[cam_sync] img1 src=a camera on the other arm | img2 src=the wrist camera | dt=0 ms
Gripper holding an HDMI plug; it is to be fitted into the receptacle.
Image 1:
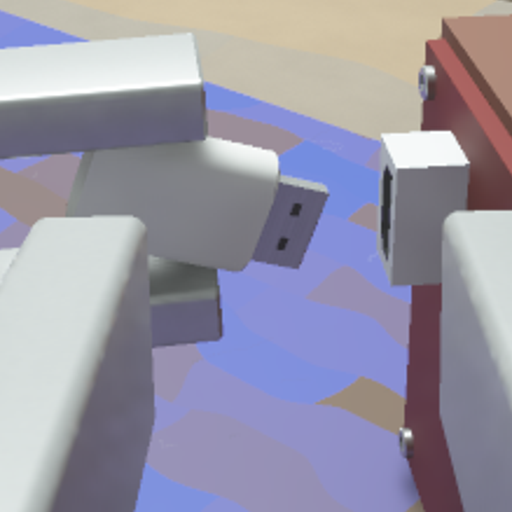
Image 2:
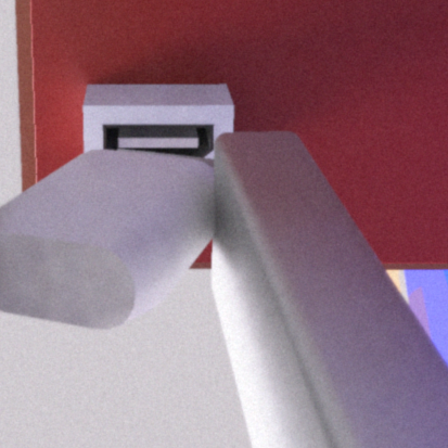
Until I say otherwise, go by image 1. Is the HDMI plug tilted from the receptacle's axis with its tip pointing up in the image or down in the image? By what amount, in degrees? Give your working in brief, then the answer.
Tip at (311, 224)
30 mm back along its center line: (125, 185)
If it were straight, that would be at (116, 238)
The difference has a component of 51.5 px up in the image
At about 6.71 px/mm, that's 51.5 / 6.71 = 7.7 mm
Its tail end leans asin(7.7 / 30) = 15° that way, so its tip points down in the image
=> Down, 15 degrees
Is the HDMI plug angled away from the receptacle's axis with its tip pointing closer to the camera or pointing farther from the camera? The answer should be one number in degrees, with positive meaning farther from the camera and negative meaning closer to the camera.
14
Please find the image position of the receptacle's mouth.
(386, 210)
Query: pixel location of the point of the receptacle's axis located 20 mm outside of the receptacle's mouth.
(259, 219)
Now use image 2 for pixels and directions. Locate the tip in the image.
(170, 170)
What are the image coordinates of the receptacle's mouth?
(158, 144)
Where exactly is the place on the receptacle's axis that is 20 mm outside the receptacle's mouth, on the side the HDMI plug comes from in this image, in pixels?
(161, 199)
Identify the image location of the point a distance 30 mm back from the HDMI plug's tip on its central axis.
(77, 254)
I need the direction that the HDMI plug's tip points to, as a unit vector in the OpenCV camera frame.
[0.37, -0.16, 0.92]
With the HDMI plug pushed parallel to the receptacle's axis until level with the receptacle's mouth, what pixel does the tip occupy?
(167, 140)
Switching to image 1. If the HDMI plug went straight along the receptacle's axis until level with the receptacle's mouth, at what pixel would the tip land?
(386, 219)
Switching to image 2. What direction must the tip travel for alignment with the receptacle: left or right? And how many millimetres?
Left, 1.4 mm
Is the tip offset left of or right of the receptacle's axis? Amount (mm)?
Right, 1.4 mm
